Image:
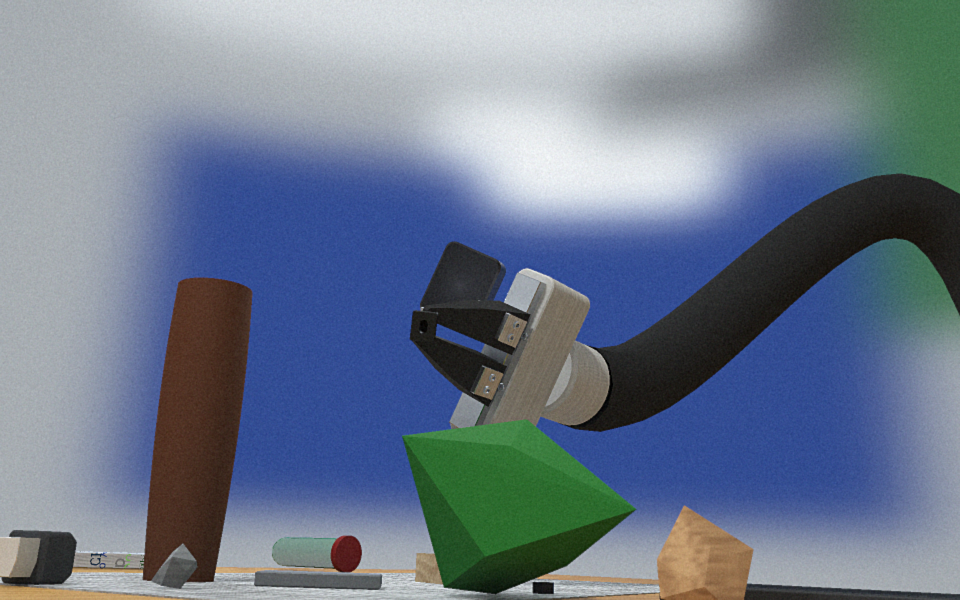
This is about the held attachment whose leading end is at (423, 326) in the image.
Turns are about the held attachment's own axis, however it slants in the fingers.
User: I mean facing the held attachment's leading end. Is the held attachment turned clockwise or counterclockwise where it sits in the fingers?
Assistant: counterclockwise
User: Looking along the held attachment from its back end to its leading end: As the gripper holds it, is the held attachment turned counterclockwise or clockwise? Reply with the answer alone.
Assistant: clockwise
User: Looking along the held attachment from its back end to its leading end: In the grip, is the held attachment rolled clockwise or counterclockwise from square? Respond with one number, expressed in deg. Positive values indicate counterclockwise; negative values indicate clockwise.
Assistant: -18
